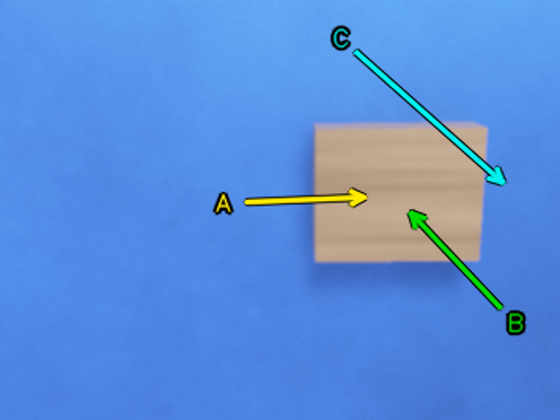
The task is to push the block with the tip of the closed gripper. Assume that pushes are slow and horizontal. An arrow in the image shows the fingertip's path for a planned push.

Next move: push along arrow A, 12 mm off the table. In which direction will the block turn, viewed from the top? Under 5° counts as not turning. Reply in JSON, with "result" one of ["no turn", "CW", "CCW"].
{"result": "no turn"}
